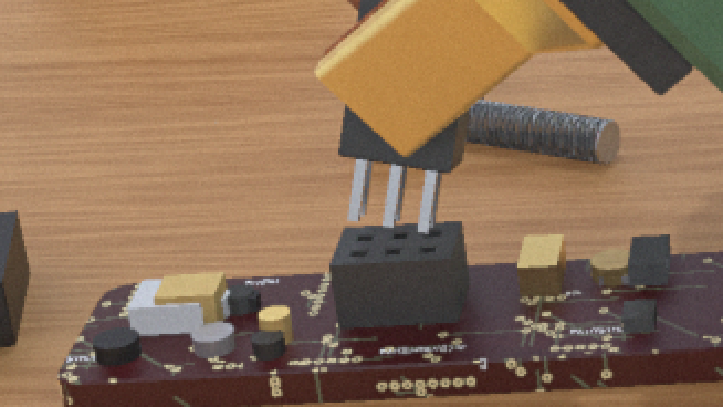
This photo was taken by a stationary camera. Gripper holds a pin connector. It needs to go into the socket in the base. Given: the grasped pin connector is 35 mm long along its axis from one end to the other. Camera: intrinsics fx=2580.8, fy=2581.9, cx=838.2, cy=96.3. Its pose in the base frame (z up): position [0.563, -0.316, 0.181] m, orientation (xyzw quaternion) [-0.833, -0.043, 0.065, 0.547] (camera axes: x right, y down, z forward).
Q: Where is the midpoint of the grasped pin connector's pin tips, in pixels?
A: (391, 222)
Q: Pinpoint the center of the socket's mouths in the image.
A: (396, 242)
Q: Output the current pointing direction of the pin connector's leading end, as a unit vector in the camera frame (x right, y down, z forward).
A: [-0.16, 0.98, 0.12]
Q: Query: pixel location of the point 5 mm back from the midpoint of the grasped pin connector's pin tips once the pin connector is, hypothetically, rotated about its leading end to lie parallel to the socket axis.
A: (387, 191)
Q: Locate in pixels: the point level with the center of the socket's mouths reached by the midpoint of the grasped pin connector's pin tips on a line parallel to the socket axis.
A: (396, 253)
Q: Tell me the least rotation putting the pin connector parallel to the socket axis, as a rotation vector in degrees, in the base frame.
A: [18, -10, 0]
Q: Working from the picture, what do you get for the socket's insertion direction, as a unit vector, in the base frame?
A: [0.00, 0.00, -1.00]
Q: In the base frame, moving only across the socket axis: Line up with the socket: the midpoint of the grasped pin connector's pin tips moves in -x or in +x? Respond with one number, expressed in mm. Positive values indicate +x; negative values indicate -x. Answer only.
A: -1.0
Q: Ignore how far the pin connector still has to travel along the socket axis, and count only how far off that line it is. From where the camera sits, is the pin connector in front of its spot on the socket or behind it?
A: in front
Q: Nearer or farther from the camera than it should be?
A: nearer
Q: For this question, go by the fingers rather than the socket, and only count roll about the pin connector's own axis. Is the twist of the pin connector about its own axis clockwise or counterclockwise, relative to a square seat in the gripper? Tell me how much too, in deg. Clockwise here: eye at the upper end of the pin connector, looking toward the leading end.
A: clockwise, 3°
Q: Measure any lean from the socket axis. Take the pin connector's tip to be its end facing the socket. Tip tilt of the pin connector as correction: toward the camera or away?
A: As correction, the tip should be tilted 13° away from the camera.
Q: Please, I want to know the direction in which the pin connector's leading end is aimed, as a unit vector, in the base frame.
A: [-0.18, -0.31, -0.94]
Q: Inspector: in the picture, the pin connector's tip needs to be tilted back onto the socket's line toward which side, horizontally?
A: Right
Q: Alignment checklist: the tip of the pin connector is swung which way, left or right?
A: left
